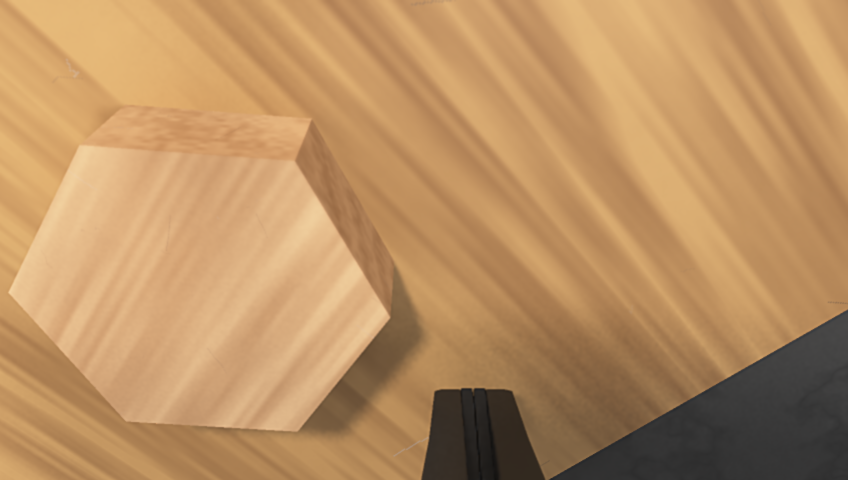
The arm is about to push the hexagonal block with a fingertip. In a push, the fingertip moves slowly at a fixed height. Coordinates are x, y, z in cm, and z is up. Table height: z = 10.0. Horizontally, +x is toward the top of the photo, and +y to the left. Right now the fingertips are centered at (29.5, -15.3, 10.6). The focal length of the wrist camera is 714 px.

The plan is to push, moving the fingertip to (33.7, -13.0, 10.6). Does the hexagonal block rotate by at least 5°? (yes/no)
yes
